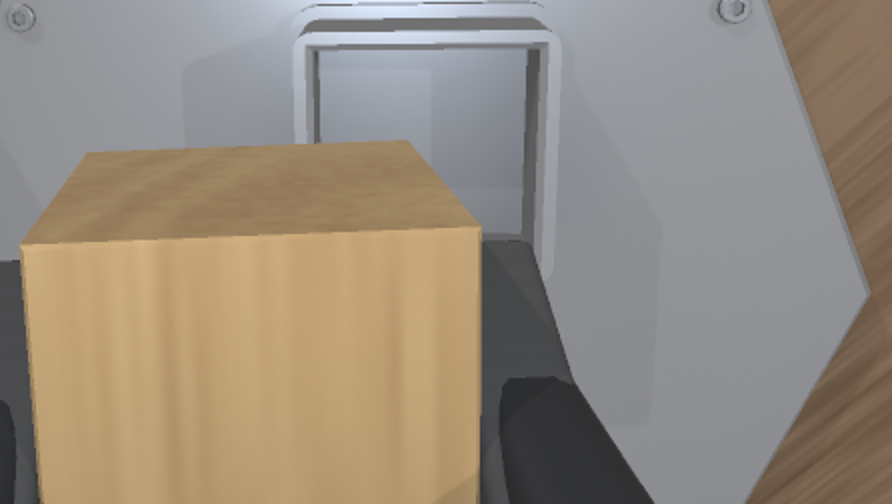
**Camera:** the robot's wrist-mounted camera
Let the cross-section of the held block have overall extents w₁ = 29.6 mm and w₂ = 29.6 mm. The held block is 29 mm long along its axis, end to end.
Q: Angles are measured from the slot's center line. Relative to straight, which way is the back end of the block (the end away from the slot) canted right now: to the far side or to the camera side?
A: Camera side

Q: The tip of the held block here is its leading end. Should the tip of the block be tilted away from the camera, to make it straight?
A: No

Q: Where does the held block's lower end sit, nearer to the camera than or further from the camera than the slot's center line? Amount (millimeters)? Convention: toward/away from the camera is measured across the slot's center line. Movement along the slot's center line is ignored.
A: Further, 3.2 mm

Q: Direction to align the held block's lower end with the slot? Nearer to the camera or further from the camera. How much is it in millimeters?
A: Nearer, 3.2 mm
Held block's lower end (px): [253, 297]
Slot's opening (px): [424, 160]
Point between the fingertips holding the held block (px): [253, 303]
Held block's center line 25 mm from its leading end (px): [258, 425]
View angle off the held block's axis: 21°
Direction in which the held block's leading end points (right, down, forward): [-0.03, -0.17, 0.98]
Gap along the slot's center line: 44.6 mm
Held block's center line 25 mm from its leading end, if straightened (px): [205, 440]
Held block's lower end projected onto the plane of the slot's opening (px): [296, 168]
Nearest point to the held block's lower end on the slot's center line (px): [441, 288]
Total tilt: 9°
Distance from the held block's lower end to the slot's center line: 17.7 mm
